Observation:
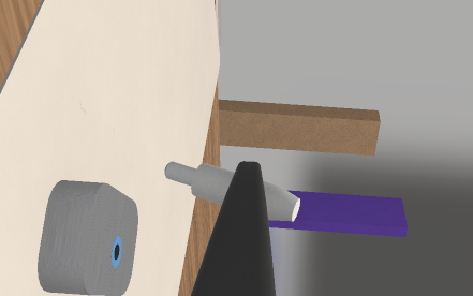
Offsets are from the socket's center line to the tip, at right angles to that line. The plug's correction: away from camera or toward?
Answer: Away from the camera.
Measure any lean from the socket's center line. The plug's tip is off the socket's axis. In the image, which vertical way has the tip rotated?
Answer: Up
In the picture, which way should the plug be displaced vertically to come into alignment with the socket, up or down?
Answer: Down
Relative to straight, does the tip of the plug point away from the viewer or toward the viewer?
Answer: away
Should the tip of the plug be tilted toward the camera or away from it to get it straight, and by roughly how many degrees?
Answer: Toward the camera, 12°
